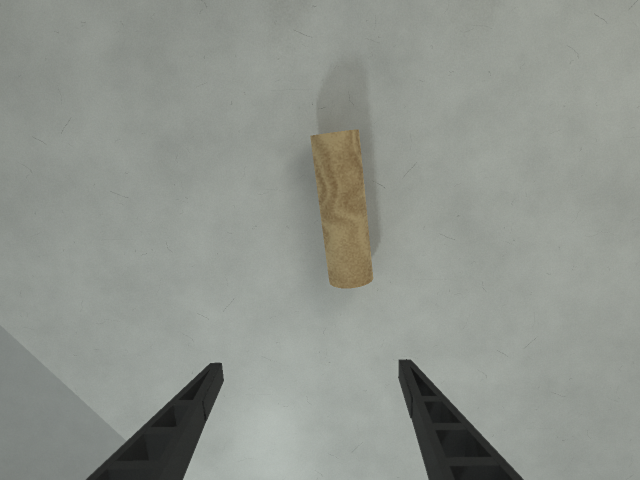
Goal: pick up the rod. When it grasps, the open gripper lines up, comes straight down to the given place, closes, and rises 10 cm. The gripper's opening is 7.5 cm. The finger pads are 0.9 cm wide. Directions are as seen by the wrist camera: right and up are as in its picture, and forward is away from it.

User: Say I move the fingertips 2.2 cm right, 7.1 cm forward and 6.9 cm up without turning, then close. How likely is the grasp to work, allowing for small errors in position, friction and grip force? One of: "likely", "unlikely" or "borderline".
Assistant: likely
